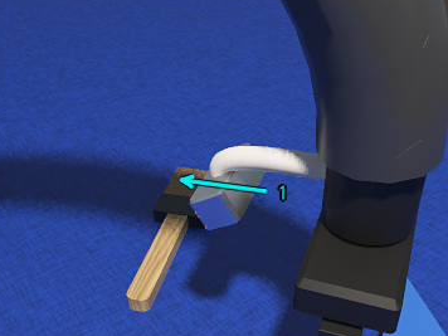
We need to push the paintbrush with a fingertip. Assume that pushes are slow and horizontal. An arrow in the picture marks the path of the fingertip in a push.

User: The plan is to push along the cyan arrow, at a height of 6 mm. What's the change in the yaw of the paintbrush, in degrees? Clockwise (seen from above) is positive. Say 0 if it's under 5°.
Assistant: -22
